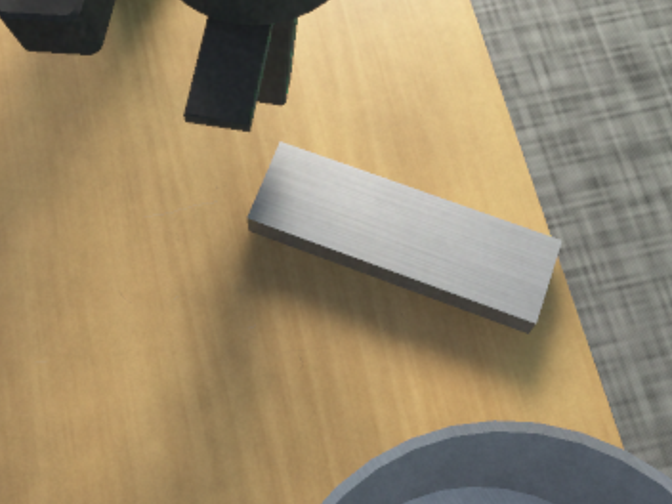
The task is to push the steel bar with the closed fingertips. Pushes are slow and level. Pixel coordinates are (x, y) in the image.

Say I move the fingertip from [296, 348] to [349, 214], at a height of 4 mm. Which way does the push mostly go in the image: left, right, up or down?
up

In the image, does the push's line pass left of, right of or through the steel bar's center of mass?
Left of it

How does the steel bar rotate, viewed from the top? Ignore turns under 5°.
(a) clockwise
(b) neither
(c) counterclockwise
a
